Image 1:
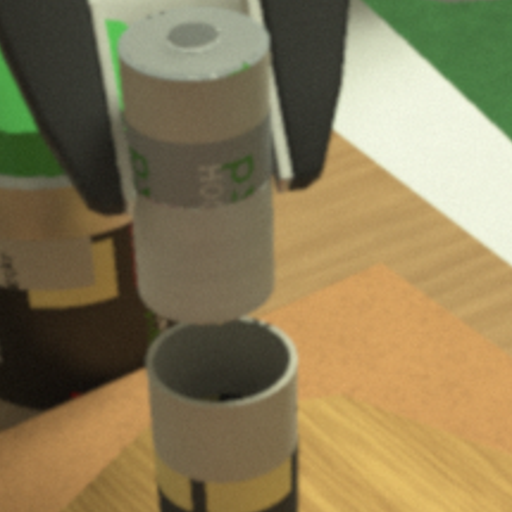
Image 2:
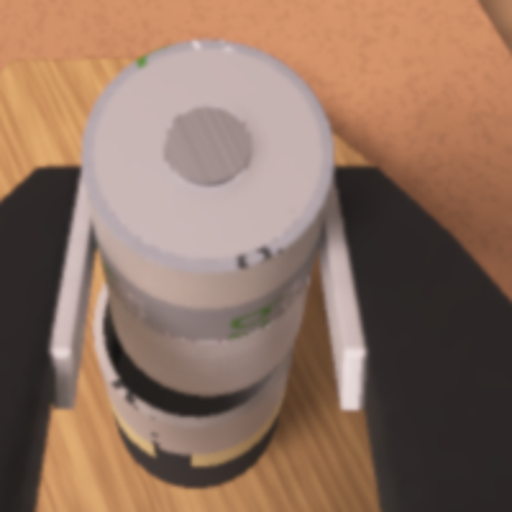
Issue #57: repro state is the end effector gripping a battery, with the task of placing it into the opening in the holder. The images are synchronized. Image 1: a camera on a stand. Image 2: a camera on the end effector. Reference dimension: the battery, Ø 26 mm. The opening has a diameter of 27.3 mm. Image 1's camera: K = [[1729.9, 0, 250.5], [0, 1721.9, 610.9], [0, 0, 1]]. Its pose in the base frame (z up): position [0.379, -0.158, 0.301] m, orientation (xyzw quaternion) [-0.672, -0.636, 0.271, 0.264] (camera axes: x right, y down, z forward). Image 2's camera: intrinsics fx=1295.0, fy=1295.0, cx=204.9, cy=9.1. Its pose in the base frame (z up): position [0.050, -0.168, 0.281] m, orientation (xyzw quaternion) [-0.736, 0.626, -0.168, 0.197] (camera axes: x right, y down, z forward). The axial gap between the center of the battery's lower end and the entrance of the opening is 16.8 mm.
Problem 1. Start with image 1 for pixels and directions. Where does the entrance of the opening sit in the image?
(221, 359)
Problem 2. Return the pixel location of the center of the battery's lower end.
(207, 285)
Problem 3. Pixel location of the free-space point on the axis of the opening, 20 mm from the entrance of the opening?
(217, 274)
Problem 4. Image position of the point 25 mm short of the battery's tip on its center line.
(200, 170)
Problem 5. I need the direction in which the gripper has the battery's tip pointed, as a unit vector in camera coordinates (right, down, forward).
[0.03, 0.70, 0.71]
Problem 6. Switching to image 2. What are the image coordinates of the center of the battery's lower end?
(207, 298)
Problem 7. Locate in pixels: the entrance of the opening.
(194, 323)
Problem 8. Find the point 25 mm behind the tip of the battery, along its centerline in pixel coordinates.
(207, 234)
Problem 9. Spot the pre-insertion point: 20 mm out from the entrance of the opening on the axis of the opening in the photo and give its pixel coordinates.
(193, 280)
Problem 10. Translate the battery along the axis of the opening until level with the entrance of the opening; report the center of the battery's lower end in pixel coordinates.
(207, 333)
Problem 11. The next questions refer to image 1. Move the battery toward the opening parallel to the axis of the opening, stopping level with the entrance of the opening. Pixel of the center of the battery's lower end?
(211, 356)
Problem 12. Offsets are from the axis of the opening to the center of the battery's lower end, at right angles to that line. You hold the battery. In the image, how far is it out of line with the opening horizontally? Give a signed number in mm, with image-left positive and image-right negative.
+2.0 mm
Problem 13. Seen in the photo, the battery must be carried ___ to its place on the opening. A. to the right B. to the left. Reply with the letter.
A
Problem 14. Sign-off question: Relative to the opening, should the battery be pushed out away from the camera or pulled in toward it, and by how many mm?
In toward the camera, 1.2 mm
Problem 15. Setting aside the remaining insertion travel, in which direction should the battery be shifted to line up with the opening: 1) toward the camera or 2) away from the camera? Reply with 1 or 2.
1
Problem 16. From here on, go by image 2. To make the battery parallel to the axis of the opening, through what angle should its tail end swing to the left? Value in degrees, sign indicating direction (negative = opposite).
0
